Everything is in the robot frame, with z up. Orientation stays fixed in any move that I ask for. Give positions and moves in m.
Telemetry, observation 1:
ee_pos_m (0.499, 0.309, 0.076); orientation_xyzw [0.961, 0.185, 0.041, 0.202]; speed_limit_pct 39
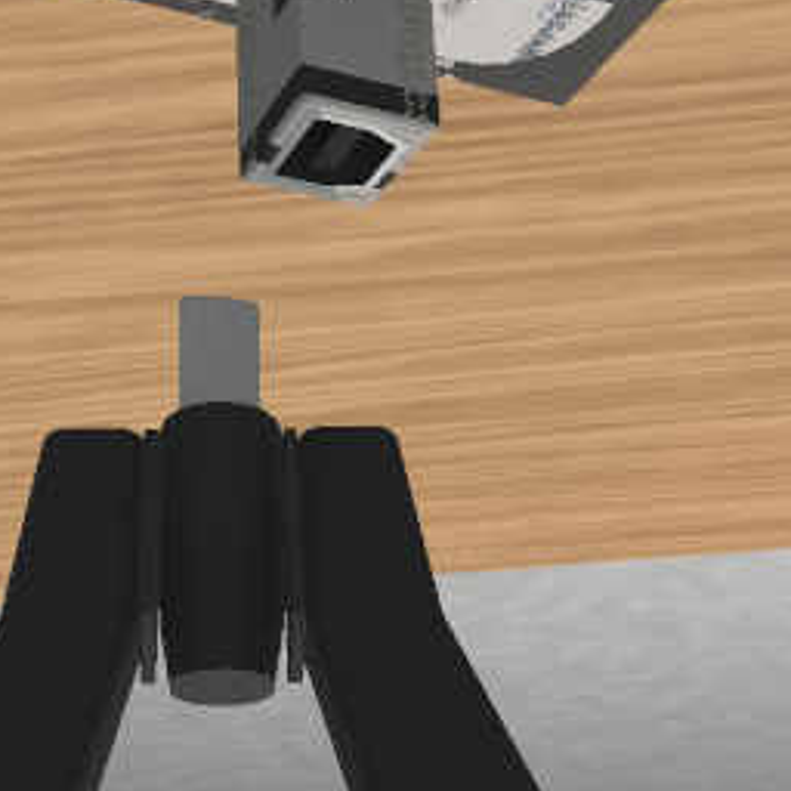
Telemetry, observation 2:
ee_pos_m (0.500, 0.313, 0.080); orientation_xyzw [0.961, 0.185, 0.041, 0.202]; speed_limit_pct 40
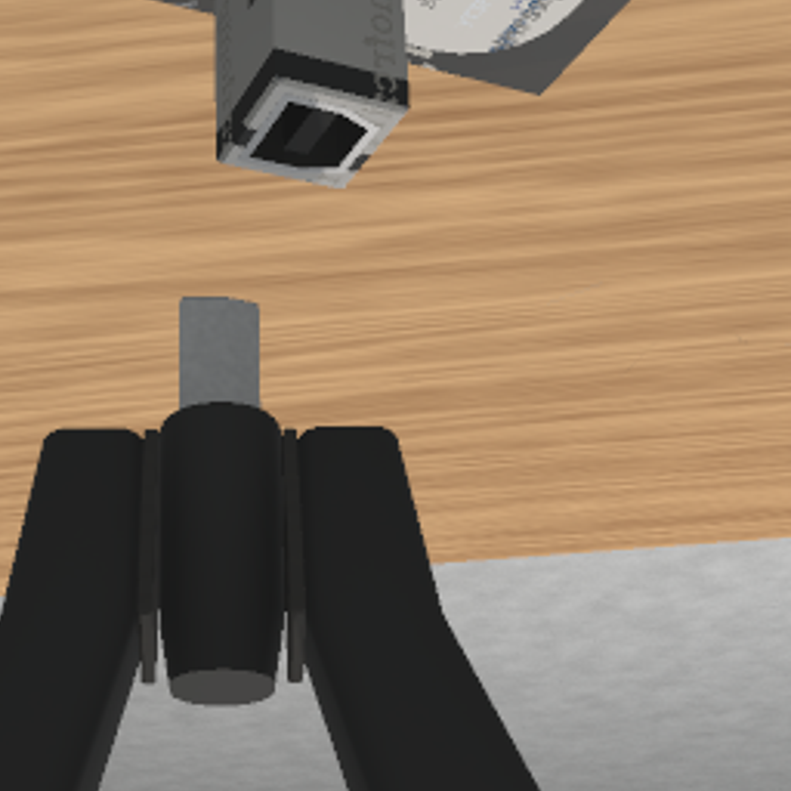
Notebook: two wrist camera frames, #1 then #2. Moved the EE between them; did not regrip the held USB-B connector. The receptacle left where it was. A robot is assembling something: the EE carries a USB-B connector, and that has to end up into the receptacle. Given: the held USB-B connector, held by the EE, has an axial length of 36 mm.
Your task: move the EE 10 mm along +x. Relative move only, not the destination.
(0.010, 0.000, 0.000)
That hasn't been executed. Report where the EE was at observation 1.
(0.499, 0.309, 0.076)
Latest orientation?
[0.961, 0.185, 0.041, 0.202]
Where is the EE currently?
(0.500, 0.313, 0.080)
